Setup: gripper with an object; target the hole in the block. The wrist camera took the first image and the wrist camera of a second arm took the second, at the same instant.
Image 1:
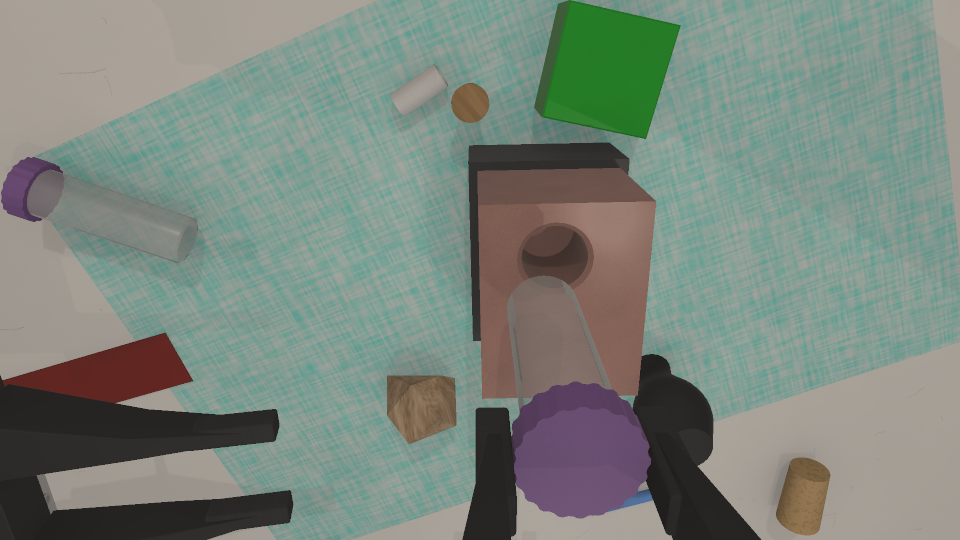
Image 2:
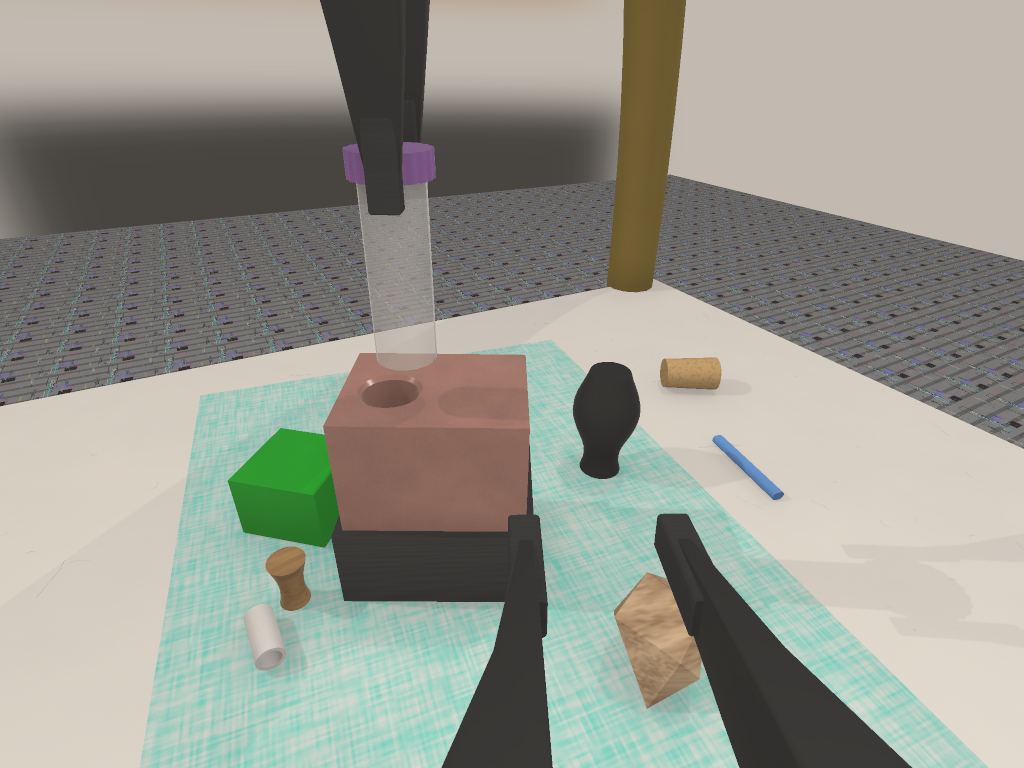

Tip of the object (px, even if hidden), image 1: [542, 307]
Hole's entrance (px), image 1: [555, 259]
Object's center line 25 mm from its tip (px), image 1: [550, 338]
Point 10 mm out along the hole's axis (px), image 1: [558, 268]
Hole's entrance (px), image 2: [390, 390]
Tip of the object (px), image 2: [407, 358]
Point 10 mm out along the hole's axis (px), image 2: [388, 372]
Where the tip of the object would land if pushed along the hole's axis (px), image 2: [410, 398]
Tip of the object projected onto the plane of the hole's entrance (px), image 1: [536, 284]
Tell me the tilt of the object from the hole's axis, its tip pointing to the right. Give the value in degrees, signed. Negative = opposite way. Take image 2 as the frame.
0
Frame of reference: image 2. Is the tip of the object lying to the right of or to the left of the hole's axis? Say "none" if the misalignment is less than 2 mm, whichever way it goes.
Right
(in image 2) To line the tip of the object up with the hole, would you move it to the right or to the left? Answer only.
Left
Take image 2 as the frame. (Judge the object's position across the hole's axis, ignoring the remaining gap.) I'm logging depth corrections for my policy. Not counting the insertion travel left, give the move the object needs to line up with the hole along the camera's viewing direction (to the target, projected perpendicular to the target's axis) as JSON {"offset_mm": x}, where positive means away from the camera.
{"offset_mm": 10}
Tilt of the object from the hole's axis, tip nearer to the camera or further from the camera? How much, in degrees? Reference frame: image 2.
0°
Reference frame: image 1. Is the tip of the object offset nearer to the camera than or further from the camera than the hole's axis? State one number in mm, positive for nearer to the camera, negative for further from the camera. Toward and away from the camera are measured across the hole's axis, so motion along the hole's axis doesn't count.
-8
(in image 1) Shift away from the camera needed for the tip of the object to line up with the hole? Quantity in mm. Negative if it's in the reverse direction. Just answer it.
-8
